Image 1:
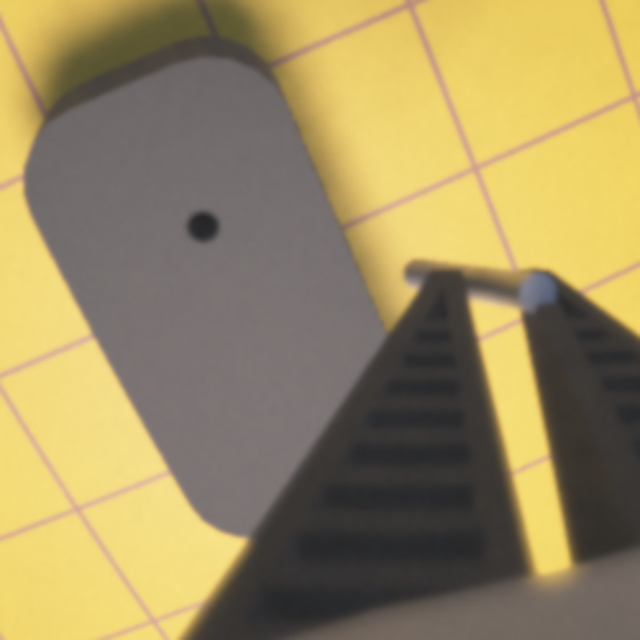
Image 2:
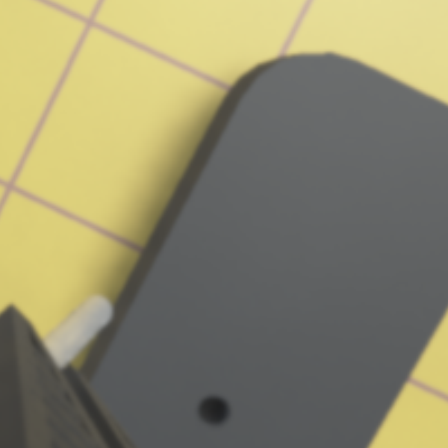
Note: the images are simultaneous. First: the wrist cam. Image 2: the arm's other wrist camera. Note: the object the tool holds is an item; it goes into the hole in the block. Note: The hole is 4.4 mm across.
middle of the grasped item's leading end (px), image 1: (417, 273)
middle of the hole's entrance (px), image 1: (203, 226)
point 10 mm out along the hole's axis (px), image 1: (204, 250)
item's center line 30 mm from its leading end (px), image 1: (509, 288)
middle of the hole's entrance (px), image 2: (213, 411)
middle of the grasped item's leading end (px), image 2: (97, 310)
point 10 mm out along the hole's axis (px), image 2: (223, 431)
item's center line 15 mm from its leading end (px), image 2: (60, 345)
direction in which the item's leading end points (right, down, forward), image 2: [0.42, -0.19, 0.89]
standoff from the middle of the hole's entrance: 23.6 mm
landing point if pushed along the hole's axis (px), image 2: (90, 279)
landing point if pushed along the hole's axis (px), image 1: (387, 214)
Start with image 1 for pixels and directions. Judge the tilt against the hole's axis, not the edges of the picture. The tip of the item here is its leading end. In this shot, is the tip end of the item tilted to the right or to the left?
It's tilted to the left.
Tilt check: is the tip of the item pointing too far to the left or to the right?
left
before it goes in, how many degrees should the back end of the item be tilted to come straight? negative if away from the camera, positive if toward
-16°
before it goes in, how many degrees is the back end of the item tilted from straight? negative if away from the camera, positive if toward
+16°
